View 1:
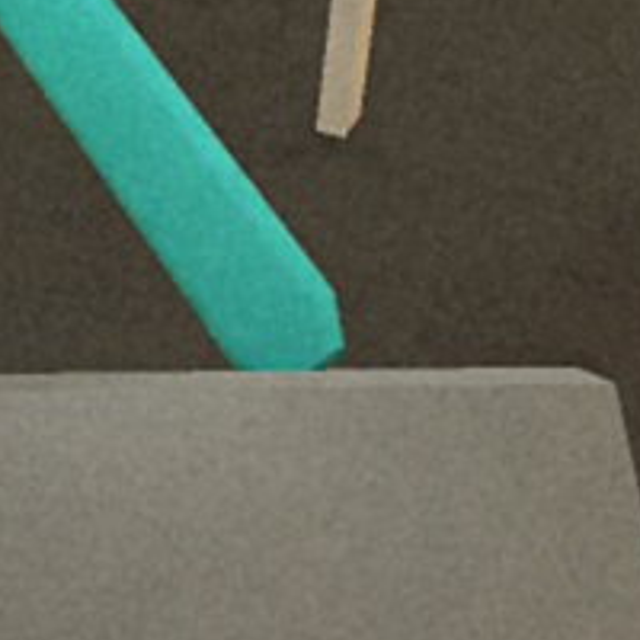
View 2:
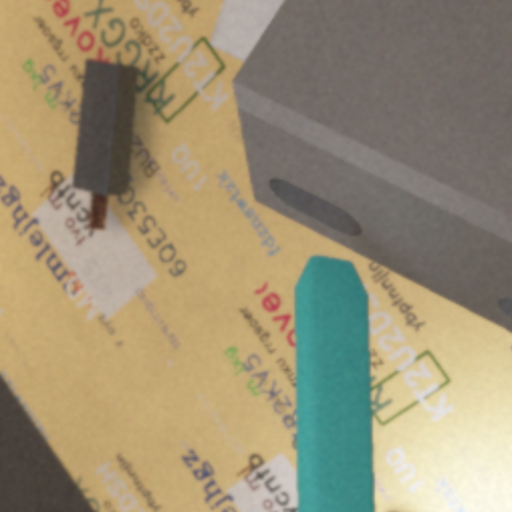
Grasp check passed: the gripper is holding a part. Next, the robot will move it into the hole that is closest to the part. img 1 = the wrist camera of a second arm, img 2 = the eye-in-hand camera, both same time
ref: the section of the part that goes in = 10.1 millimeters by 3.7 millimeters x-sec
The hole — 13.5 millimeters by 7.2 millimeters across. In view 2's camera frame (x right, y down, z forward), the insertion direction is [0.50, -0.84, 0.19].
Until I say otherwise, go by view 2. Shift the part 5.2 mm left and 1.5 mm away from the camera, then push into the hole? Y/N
No. Swing the part's back end 30° left and 5° away from the camera, pivoting on its leading end. Roll it 32° counterclockwise, as seen from its back end. Then make that move, and push it straight in.
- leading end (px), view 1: (313, 371)
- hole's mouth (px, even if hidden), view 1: (391, 442)
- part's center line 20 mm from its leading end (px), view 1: (173, 178)
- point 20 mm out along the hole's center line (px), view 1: (360, 203)
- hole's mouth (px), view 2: (314, 207)
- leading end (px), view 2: (331, 260)
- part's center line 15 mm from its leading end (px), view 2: (333, 378)
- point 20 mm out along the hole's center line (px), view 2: (234, 339)
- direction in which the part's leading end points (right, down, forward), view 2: [-0.01, -0.97, 0.23]
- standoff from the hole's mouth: 5.4 mm
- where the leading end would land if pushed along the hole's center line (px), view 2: (352, 225)
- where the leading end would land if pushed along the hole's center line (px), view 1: (321, 441)
